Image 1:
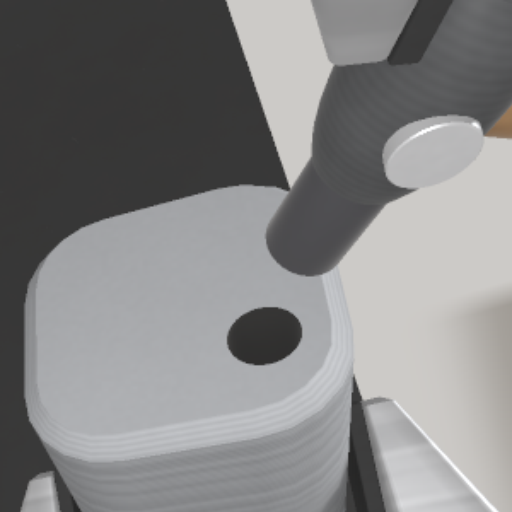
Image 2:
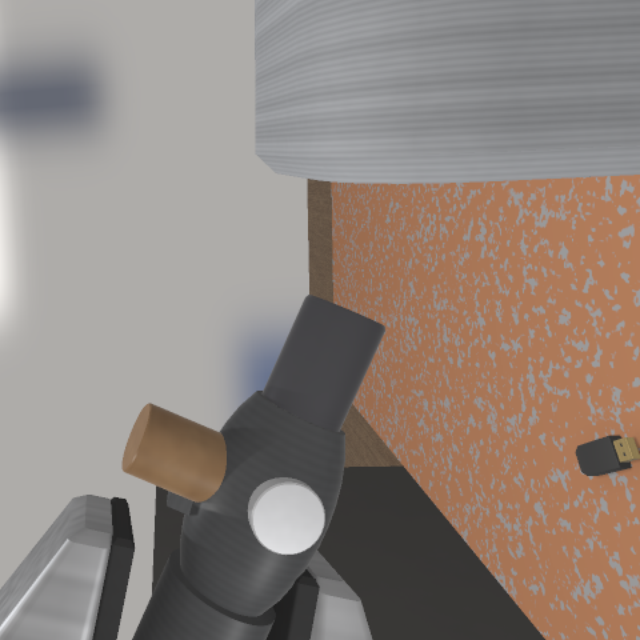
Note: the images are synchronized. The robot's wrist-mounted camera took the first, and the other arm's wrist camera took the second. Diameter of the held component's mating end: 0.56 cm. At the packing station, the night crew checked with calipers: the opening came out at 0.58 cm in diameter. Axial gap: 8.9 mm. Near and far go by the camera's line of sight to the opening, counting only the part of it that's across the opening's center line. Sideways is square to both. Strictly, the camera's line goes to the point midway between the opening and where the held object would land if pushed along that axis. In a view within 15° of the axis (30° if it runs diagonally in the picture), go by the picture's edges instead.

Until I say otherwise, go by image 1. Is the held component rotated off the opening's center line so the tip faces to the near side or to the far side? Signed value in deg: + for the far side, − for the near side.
6

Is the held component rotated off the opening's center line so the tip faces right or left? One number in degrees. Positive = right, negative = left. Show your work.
Tip at [302, 244]
10 mm back along its center line: [382, 133]
If it were straight, that would be at [298, 124]
The difference has a component of 84.8 px right
At about 18.81 px/mm, that's 84.8 / 18.81 = 4.5 mm
Its back end leans asin(4.5 / 10) = 27° that way, so its tip points left
Final answer: -27

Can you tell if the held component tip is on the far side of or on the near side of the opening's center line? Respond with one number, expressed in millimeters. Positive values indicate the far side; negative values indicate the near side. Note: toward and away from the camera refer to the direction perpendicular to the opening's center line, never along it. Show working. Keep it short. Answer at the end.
Image 1: tip at [302, 244], opening at [263, 335]
Image 2: tip at [346, 310], opening at [398, 177]
Let g be the gap along the axis, d the offset away from image 1's camera, and s the offset to the right in image 1
s ≈ 3.1 mm
In image 1 it looks 5.8 mm out along the axis: 0.62 g + 0.79 d - 0.03 s = 5.8
In image 2 it looks 9.0 mm out along the axis: 1.0 g - 0.05 d + 0.03 s = 9.0
Solving: g = 8.9 mm, d = 0.5 mm
Final answer: 0.5

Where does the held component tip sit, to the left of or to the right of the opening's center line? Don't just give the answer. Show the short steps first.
Tip at [302, 244], opening at [263, 335]
Gap along the axis ≈ 8.9 mm
Pushed straight in, it lands at [304, 324]
Its miss has a component of 41.2 px right
Scale that way ≈ 13.38 px/mm
Offset = 41.2 / 13.38 = 3.1 mm
Final answer: Right
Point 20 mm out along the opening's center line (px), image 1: [244, 127]
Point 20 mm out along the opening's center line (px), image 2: [387, 459]
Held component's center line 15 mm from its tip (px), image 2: [256, 507]
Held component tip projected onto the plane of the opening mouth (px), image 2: [349, 179]

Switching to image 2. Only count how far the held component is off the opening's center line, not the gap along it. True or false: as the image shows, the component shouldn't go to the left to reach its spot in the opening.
True
